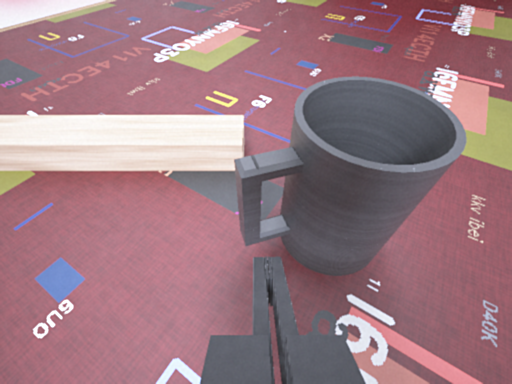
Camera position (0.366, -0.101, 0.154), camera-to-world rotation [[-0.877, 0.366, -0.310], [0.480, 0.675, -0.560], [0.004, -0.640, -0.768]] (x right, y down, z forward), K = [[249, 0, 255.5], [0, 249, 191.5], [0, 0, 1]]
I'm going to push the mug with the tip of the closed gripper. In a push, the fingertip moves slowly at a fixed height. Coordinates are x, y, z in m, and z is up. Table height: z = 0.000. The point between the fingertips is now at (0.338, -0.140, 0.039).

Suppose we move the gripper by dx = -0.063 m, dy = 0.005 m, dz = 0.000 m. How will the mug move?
It slides, and turns counterclockwise by about 35° (seen from above).

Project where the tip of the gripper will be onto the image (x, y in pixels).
(371, 222)

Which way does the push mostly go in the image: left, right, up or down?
right

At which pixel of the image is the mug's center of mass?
(332, 194)

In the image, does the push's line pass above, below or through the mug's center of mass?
Below it

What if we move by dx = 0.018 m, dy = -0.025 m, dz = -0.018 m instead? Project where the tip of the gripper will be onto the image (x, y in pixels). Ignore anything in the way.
(215, 258)

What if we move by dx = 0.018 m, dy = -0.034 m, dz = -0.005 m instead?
(207, 233)

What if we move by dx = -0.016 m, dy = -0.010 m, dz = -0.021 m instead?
(281, 256)

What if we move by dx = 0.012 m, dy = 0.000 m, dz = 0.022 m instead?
(242, 260)
